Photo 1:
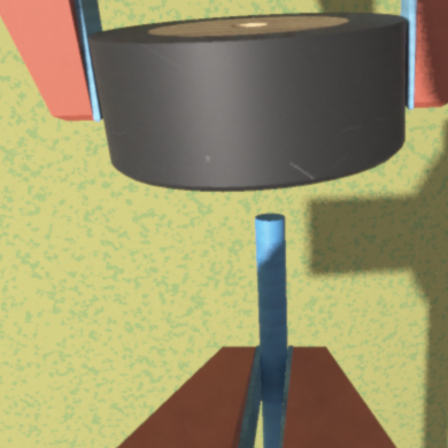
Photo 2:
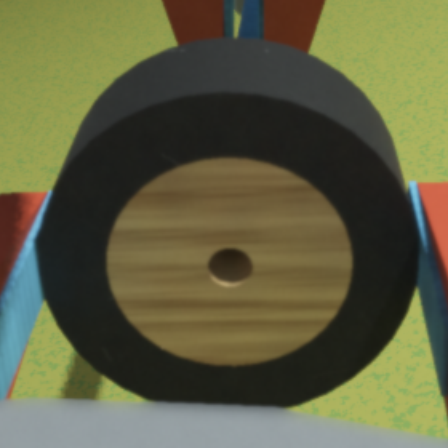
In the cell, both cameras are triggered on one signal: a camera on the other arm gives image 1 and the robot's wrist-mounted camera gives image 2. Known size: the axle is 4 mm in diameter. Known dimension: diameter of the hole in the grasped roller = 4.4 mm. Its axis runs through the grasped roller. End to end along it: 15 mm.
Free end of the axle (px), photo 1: (270, 217)
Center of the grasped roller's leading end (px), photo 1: (260, 149)
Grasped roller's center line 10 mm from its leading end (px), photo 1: (253, 68)
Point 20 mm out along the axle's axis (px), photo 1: (265, 59)
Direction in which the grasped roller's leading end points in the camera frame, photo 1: [0.05, 0.91, 0.42]
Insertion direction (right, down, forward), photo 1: [0.00, 0.93, 0.36]
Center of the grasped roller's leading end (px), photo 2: (235, 190)
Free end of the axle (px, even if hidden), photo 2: (232, 148)
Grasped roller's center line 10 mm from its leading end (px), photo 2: (232, 239)
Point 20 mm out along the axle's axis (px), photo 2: (216, 249)
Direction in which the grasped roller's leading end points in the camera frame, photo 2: [-0.03, -0.39, 0.92]
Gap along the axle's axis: 9.0 mm
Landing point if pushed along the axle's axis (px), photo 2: (241, 148)
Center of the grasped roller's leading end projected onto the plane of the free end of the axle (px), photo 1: (262, 217)

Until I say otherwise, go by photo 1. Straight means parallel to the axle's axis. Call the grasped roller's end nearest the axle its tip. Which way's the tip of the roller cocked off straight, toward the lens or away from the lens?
Away

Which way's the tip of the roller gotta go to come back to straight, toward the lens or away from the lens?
Toward

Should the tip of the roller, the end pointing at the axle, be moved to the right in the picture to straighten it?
No

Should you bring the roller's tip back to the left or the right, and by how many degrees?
The left, 3.0°
